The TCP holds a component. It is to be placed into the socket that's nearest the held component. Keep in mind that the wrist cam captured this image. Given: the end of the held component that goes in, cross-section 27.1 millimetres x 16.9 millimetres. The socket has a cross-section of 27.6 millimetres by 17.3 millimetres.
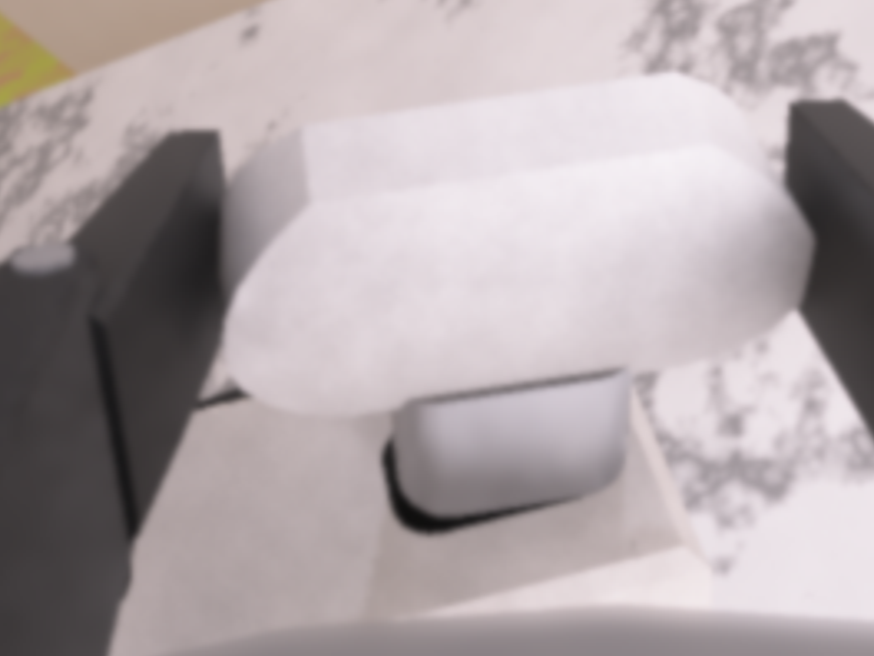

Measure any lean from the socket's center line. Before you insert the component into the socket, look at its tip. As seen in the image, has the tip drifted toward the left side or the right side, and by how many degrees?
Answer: The left side, 7 degrees
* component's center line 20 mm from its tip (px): (504, 341)
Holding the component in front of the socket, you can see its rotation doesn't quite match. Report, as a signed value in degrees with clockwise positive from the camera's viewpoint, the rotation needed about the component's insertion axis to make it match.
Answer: -3 degrees
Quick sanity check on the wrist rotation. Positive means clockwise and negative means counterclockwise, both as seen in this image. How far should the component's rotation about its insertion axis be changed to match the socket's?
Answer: -3°
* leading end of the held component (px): (507, 450)
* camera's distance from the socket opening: 14.8 cm
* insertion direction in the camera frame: [0.21, 0.71, 0.67]
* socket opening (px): (492, 457)
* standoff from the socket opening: 2.1 mm
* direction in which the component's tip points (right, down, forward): [0.10, 0.74, 0.67]
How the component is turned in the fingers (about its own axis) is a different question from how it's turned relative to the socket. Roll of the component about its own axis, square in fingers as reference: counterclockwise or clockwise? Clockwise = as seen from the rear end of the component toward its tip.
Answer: counterclockwise
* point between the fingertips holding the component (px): (499, 204)
